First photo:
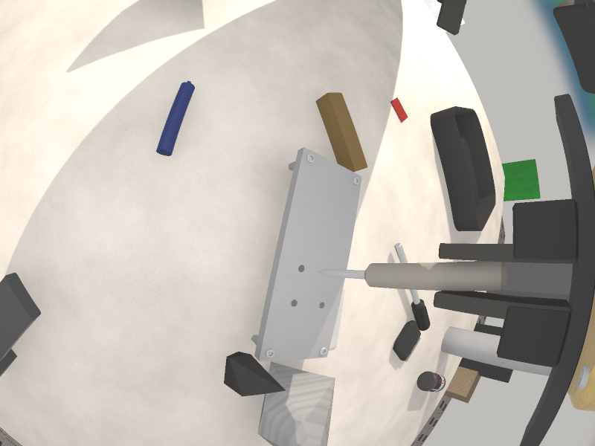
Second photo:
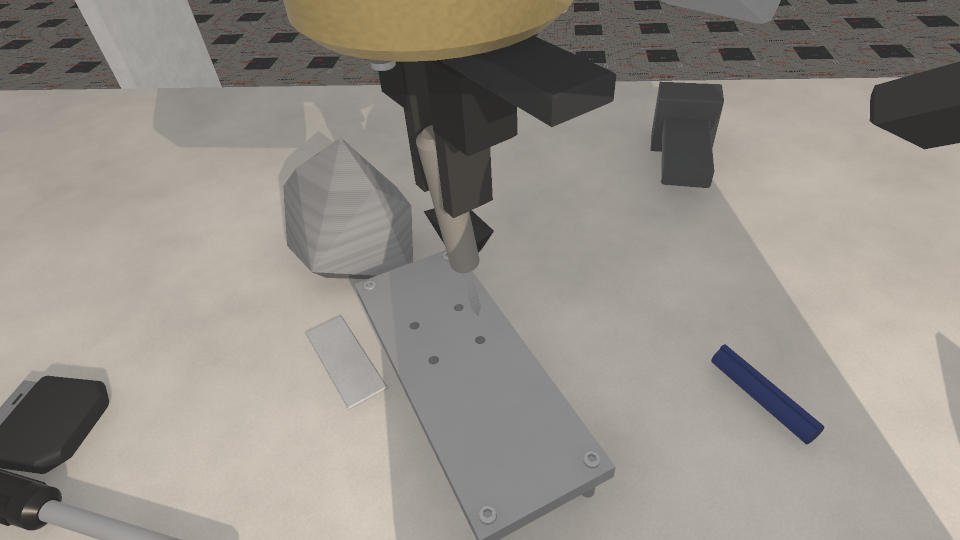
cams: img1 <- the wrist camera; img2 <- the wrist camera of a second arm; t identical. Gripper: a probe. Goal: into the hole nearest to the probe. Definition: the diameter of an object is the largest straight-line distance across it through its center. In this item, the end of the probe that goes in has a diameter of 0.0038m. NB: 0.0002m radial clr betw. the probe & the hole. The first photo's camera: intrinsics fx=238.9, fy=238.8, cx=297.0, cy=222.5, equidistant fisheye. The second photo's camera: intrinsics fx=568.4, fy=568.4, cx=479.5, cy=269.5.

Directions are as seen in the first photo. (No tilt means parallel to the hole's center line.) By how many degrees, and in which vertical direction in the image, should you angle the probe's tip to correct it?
6° up
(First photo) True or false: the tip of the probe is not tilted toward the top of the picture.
True
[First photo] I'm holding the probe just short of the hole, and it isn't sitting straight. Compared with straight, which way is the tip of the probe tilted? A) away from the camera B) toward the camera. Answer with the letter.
B
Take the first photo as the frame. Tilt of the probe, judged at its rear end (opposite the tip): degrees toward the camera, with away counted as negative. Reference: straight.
-7°
